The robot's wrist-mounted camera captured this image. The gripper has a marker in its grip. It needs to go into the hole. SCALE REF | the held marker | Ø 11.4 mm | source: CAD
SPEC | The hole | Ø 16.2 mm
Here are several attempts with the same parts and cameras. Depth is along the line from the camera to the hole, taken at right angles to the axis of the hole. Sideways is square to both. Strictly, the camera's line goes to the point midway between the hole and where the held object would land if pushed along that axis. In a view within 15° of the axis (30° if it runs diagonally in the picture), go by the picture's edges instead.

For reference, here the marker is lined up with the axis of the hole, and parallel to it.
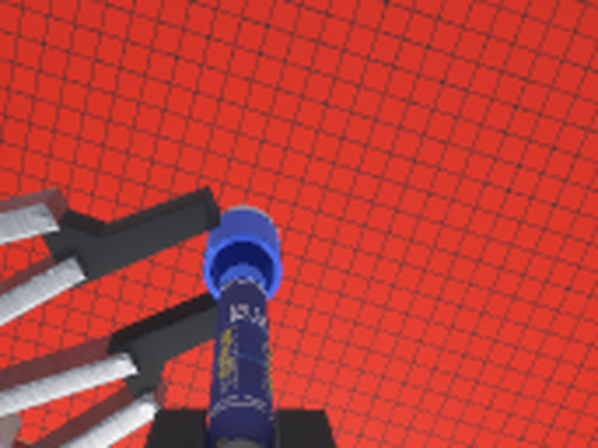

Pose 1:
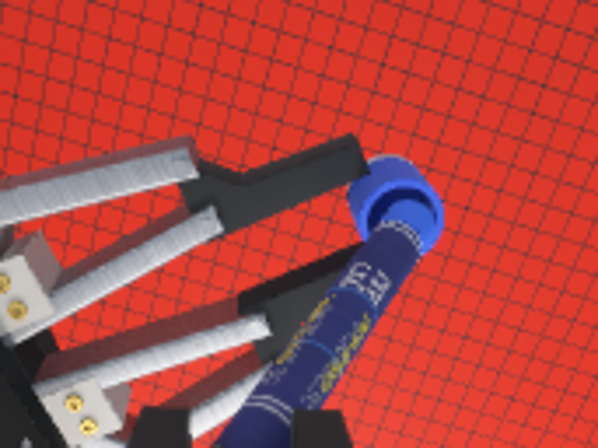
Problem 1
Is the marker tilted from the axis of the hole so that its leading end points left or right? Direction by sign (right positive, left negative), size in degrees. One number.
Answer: 32.6
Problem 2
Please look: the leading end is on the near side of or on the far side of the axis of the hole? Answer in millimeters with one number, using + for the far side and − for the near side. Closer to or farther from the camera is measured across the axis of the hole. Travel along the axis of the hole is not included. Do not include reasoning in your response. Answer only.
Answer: -2.9
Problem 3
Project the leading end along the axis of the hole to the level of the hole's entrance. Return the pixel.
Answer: (403, 206)

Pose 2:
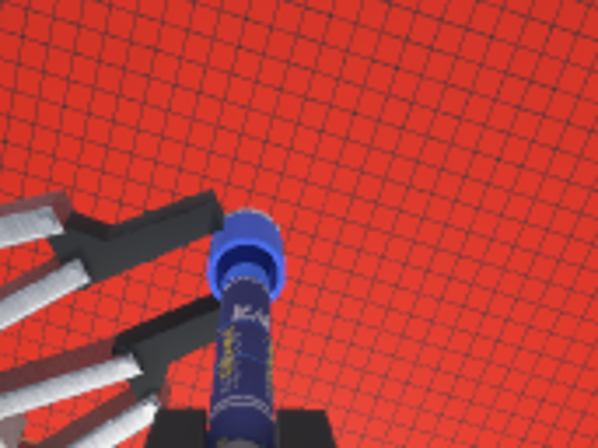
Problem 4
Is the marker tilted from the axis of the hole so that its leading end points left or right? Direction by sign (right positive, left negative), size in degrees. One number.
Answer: 0.4
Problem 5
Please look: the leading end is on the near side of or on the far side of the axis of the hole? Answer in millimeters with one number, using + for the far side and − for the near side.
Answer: -1.6
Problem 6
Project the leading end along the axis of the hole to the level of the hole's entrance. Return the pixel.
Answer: (246, 269)
